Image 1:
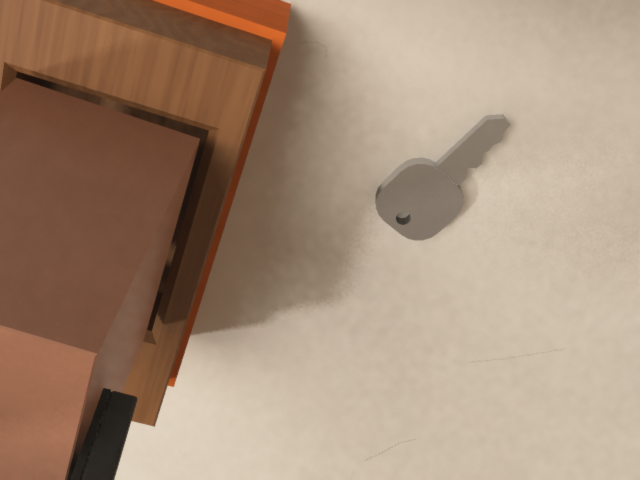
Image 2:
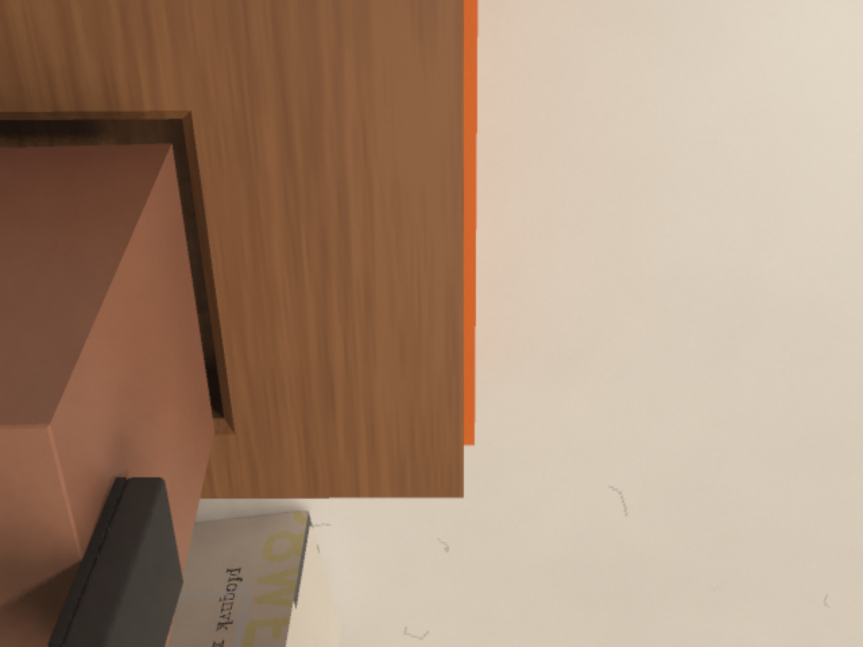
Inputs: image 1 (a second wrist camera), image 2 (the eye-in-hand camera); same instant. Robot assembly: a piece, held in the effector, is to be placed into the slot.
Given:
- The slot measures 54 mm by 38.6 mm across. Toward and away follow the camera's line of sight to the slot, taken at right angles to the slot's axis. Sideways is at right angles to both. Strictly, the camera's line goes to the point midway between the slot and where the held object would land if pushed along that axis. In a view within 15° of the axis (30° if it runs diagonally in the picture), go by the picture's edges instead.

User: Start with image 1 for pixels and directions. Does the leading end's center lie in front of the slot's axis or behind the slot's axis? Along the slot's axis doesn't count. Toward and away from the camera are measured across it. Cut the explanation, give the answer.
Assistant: In front
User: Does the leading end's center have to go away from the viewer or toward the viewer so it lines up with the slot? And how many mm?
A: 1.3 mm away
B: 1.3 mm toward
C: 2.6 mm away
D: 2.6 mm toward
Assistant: A
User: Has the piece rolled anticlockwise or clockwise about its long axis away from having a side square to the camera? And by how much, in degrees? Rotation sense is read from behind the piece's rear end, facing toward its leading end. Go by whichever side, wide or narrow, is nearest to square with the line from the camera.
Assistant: 17 degrees anticlockwise
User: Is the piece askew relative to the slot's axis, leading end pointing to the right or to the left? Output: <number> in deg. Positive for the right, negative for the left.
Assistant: 3
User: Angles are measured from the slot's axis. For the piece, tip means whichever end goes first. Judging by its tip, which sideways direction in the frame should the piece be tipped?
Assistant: Left
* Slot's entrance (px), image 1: [88, 218]
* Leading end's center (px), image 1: [86, 218]
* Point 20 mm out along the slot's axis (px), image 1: [61, 270]
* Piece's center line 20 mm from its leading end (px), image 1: [53, 269]
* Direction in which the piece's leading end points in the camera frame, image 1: [0.06, -0.51, 0.86]
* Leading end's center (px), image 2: [77, 301]
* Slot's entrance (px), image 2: [80, 287]
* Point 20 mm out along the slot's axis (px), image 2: [39, 357]
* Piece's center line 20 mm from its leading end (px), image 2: [44, 373]
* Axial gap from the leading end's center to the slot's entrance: 2.2 mm
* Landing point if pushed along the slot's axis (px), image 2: [81, 294]
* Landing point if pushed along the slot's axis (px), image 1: [89, 213]
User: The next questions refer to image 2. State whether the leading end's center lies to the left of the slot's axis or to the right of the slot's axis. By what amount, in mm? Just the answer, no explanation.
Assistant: 0.8 mm right
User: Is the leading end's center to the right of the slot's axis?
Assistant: Yes
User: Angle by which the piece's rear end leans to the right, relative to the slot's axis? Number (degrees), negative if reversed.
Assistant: 2
